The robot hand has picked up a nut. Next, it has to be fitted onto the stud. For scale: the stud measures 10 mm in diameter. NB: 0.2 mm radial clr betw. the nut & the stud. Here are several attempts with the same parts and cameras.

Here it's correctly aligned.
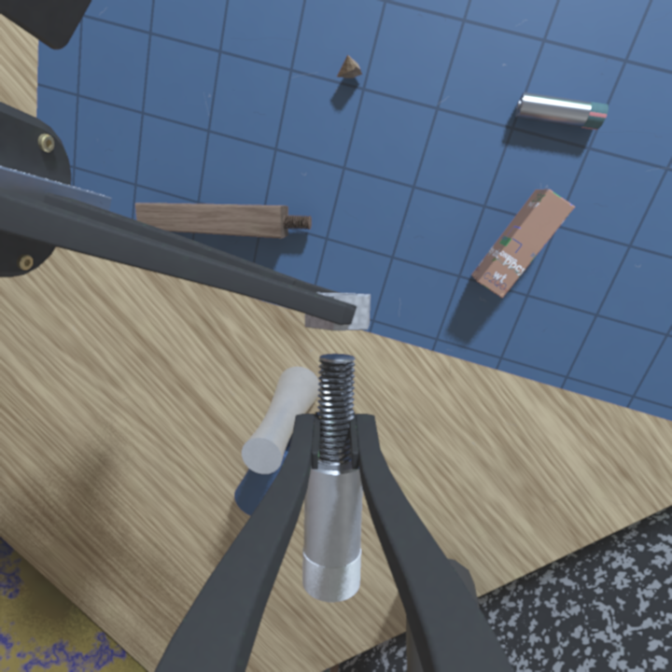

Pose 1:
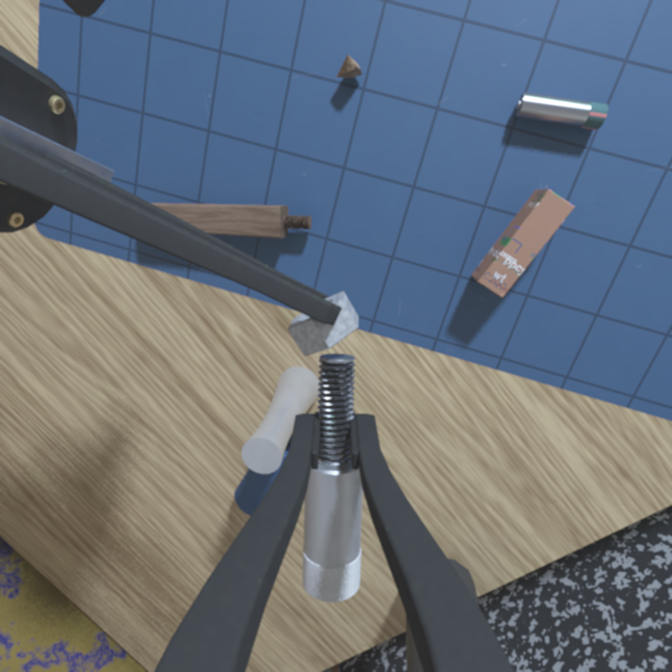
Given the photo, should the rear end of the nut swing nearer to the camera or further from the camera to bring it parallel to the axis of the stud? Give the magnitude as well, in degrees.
Further, 9°

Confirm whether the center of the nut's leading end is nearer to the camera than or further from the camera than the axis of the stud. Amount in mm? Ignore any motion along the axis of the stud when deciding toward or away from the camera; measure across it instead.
Further, 0.5 mm

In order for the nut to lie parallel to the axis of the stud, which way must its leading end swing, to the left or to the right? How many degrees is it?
Left, 32°

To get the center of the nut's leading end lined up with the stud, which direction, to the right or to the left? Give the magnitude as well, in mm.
Right, 1.3 mm

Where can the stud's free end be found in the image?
(337, 356)

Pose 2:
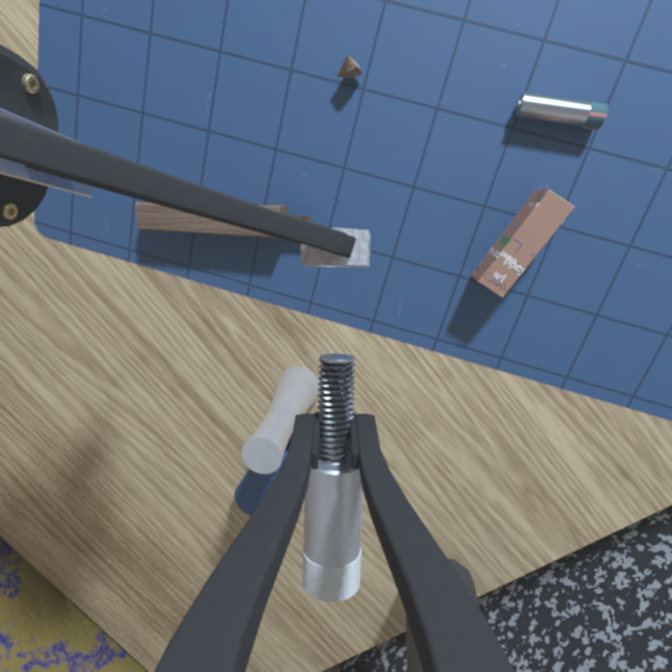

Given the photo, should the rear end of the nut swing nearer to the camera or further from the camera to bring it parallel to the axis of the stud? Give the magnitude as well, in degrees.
0°

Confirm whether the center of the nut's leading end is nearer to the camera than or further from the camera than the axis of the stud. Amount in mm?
Nearer, 4.2 mm

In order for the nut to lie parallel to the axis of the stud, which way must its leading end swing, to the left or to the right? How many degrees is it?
0°

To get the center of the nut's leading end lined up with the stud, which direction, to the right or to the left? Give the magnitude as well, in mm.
Right, 0.8 mm

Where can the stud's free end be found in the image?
(337, 356)

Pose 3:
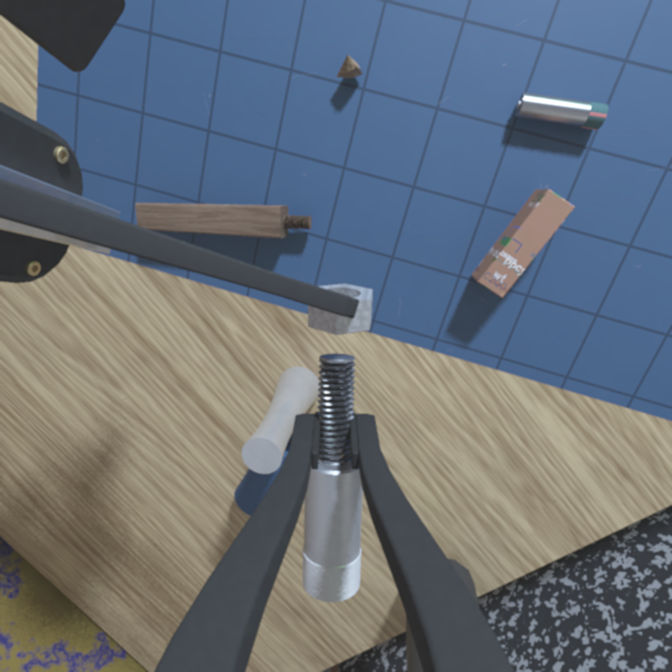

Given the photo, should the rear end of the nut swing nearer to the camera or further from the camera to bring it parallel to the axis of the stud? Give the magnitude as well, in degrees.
Further, 14°

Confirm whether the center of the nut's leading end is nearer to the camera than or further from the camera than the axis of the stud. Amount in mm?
Further, 2.7 mm

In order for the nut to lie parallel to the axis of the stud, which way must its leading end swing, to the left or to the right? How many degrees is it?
Left, 1°

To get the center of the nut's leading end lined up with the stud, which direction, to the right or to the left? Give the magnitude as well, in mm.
Left, 0.7 mm

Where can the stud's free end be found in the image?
(337, 356)

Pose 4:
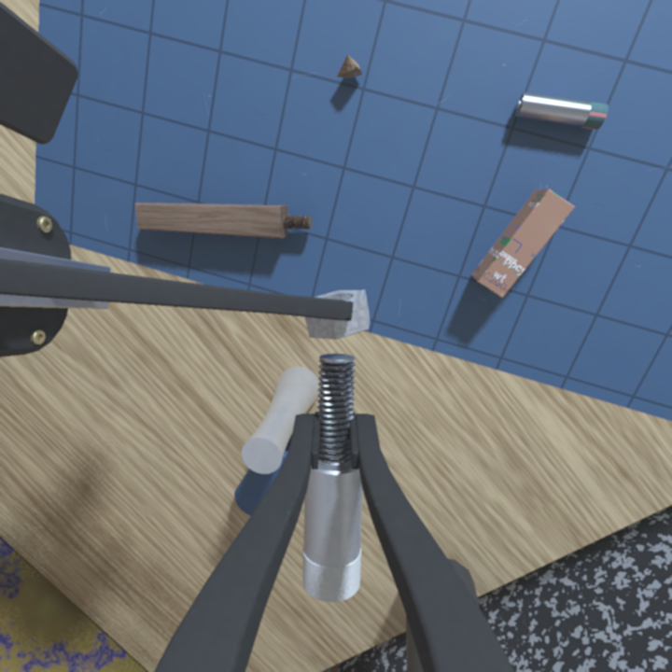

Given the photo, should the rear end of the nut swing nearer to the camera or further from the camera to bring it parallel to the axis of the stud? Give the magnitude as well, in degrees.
Further, 11°

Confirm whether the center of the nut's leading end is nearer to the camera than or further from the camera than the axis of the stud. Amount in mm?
Further, 4.4 mm

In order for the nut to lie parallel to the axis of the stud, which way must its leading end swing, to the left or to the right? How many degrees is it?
Left, 12°

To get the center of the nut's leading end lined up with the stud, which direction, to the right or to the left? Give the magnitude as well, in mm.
Left, 0.7 mm

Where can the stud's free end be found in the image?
(337, 356)

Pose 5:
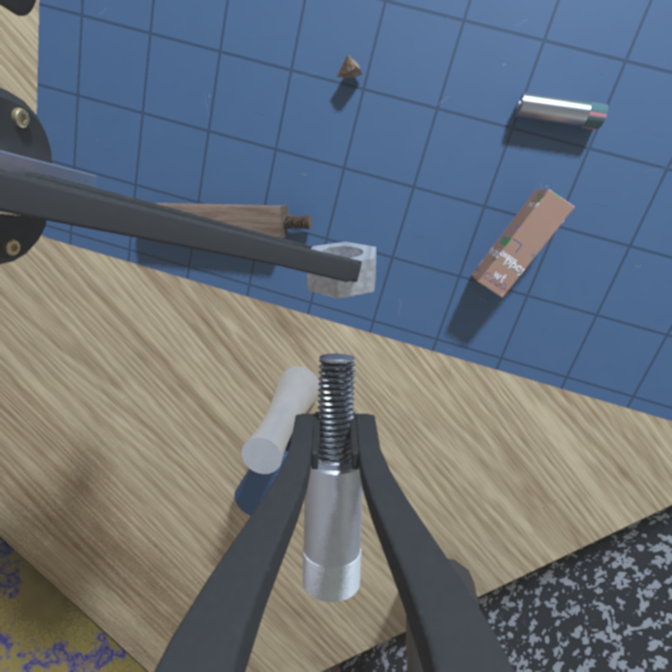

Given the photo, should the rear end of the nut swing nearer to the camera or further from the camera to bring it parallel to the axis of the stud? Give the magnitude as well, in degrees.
Further, 19°

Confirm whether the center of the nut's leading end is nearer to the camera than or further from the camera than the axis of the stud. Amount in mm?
Nearer, 3.7 mm

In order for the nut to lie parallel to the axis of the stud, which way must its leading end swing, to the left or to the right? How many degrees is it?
Left, 2°

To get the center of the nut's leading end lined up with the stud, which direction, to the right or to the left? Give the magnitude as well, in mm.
Left, 1.0 mm

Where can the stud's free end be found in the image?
(337, 356)

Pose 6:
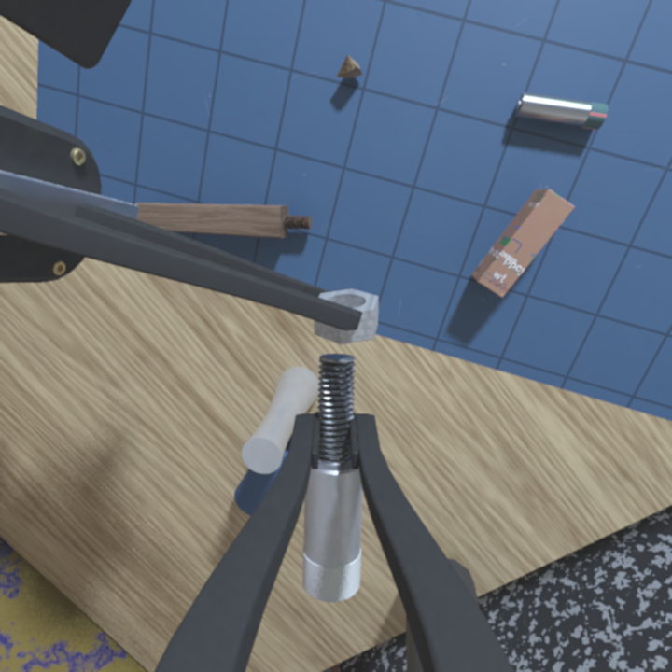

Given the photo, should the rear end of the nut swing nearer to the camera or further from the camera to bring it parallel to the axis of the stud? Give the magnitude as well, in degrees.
Further, 18°

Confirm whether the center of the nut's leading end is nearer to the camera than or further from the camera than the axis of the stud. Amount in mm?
Further, 4.2 mm

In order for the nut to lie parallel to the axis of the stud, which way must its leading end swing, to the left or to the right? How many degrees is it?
Left, 2°

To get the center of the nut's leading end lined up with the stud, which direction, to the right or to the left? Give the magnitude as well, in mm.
Left, 2.4 mm

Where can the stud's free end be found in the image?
(337, 356)

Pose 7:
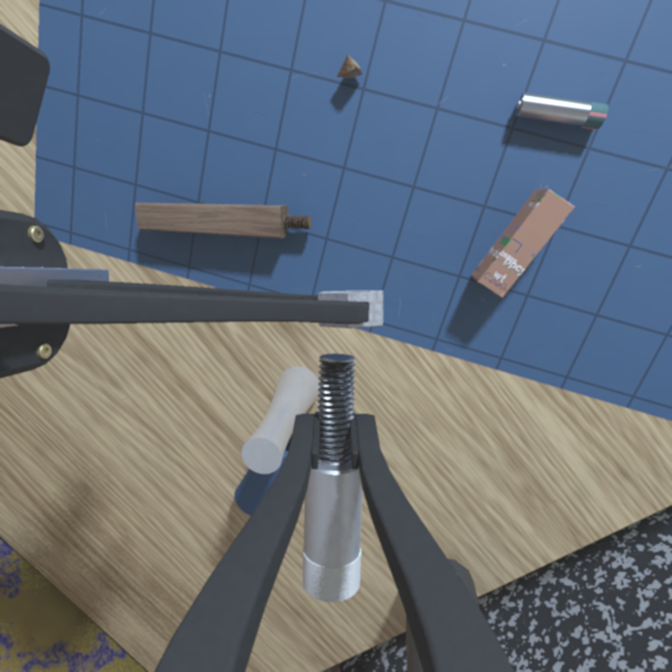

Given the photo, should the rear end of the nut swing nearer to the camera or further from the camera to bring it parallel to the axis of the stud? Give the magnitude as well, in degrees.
0°

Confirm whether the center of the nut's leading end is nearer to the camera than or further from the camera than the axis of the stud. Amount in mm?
Nearer, 0.4 mm

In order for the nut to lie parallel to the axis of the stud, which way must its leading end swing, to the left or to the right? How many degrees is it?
Left, 3°

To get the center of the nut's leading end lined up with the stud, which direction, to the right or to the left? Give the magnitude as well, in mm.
Left, 3.7 mm

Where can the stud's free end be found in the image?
(337, 356)
